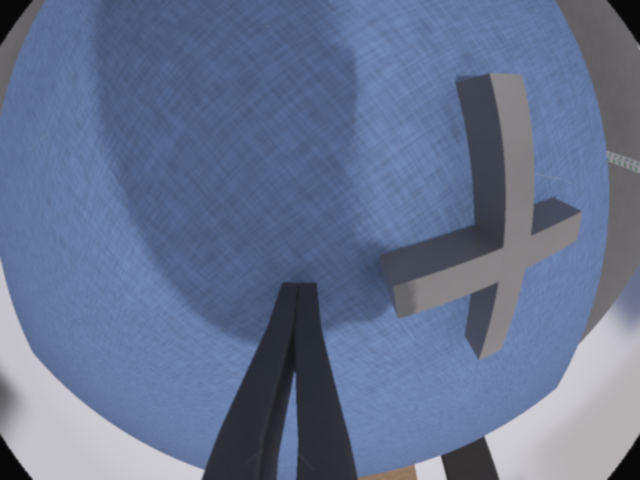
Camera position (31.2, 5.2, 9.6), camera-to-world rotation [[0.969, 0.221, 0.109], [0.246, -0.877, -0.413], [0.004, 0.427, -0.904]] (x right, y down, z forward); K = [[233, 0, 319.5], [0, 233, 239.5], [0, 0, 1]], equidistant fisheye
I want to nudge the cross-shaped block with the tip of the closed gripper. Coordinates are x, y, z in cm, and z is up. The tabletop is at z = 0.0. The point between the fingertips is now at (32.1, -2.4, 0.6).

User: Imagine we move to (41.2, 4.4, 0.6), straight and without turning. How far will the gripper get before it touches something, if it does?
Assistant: About 3.1 cm

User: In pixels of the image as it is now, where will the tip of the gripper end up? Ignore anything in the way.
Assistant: (501, 221)

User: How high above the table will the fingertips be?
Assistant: 0.6 cm
